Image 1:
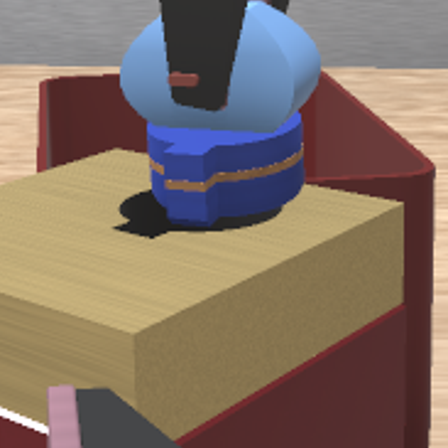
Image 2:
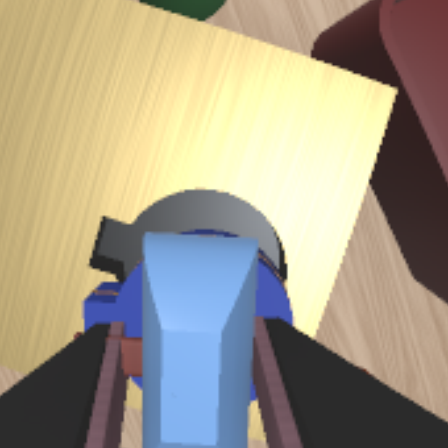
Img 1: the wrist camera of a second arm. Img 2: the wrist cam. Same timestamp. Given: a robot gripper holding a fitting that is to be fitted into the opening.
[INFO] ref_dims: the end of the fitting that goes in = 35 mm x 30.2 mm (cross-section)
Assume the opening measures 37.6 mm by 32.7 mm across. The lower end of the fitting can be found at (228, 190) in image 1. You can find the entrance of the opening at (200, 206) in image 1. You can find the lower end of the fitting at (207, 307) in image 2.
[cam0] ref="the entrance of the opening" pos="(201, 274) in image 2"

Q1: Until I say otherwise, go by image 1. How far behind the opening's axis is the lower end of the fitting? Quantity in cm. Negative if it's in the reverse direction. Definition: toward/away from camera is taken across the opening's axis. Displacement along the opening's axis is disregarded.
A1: -0.1
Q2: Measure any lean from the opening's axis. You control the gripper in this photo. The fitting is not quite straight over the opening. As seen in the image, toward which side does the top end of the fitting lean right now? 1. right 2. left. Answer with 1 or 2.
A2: 2
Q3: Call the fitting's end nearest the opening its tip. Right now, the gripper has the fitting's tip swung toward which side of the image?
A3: Right
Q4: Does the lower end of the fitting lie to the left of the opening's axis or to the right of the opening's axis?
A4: Right
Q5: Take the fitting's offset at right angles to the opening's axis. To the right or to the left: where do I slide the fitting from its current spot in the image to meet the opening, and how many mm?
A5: To the left, 6 mm
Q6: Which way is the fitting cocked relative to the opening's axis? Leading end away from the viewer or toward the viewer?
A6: Away
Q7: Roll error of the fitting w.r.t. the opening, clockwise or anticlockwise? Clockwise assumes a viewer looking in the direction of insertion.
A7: Anticlockwise
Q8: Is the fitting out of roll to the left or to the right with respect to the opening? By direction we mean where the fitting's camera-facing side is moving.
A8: Right
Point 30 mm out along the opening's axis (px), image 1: (197, 57)
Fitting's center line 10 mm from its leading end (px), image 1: (224, 141)
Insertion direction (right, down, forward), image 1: [0.03, 0.98, 0.20]
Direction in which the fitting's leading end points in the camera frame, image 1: [0.08, 0.96, 0.27]
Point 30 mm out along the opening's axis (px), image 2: (203, 328)
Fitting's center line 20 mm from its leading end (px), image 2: (199, 344)
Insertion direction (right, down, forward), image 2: [-0.08, -0.10, 0.99]
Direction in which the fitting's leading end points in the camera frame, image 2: [0.00, -0.08, 1.00]
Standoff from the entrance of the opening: 0.4 cm
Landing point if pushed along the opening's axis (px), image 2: (207, 301)
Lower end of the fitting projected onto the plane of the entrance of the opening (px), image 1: (228, 207)
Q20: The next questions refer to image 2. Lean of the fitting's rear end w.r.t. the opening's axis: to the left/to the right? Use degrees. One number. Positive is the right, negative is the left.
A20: -4.5
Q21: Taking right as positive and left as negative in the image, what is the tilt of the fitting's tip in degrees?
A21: 4.5°
